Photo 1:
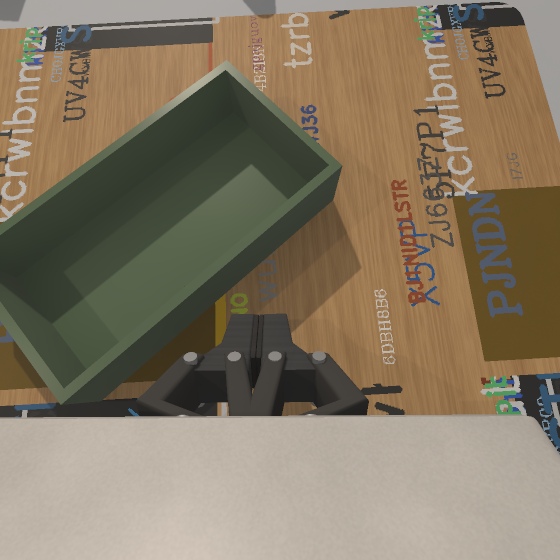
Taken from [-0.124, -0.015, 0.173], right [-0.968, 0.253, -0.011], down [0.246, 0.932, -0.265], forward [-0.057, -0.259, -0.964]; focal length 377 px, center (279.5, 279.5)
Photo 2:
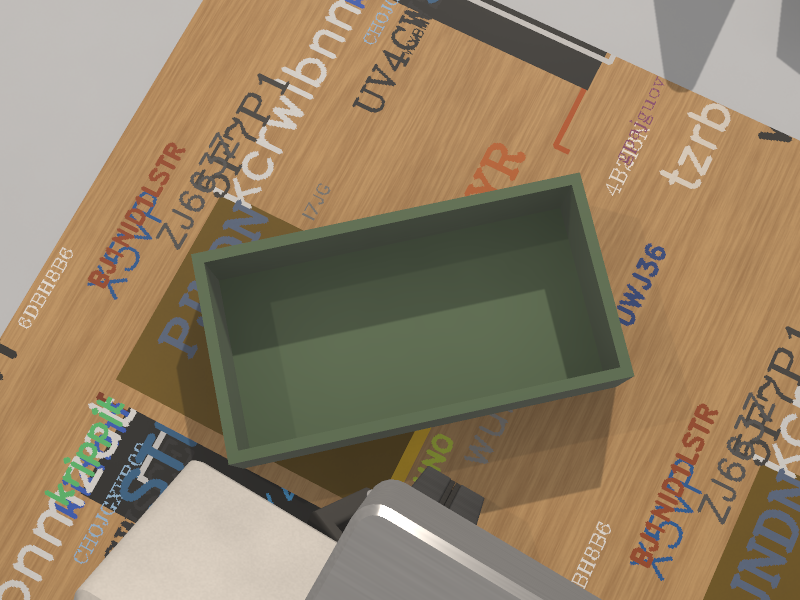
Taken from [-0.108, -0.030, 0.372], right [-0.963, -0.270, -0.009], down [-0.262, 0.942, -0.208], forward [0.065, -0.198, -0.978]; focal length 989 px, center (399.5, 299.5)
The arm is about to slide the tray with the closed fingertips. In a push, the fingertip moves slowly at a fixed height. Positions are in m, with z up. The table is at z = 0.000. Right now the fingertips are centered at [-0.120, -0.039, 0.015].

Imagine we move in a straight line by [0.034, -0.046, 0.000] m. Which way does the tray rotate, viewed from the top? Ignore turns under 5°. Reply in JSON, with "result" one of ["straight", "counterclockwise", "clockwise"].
{"result": "clockwise"}

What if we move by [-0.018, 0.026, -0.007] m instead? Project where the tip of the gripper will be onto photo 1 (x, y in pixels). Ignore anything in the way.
[316, 379]

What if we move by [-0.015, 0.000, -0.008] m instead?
[292, 323]

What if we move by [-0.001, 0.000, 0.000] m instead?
[261, 328]

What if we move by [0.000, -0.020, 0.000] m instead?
[248, 283]

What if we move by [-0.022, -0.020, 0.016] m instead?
[300, 259]

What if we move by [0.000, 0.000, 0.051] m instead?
[248, 304]
